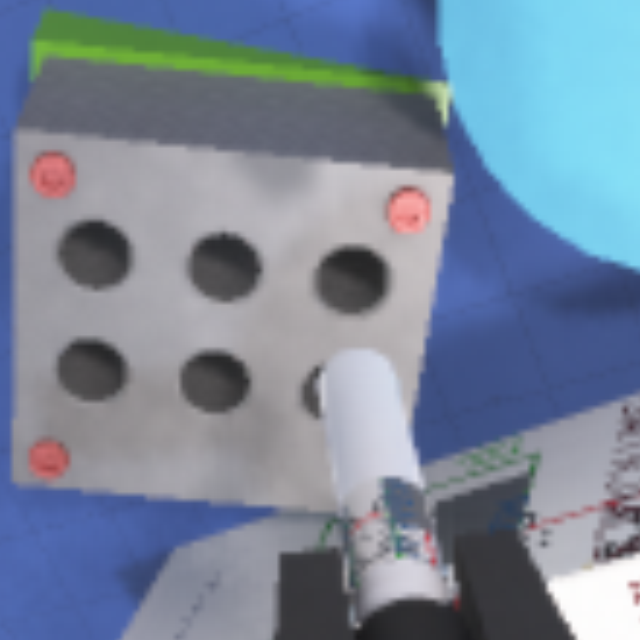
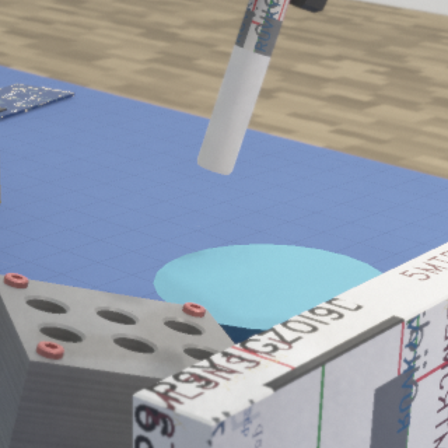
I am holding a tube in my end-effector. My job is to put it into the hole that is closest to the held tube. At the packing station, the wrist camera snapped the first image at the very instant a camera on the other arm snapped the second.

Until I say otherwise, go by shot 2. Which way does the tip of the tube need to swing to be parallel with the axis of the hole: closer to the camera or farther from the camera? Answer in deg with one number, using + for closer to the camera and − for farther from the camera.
-3
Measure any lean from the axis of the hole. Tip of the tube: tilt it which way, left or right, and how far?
3° to the right
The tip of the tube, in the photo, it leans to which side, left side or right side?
left
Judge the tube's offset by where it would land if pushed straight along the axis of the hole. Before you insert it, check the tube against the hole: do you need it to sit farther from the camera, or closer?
Closer
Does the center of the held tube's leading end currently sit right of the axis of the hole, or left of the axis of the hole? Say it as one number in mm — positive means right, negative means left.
-3.5
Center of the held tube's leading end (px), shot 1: (356, 380)
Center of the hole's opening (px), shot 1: (352, 283)
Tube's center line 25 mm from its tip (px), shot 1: (378, 487)
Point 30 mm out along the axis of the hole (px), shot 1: (358, 383)
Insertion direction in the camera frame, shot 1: [0.01, -0.59, 0.81]
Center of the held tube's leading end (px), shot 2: (213, 169)
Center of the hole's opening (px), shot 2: (183, 326)
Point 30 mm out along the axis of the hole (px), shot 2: (214, 216)
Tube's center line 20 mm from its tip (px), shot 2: (238, 92)
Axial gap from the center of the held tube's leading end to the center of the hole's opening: 40.5 mm
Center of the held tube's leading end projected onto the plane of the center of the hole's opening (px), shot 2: (172, 316)
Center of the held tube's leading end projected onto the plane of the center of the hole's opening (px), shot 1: (347, 242)
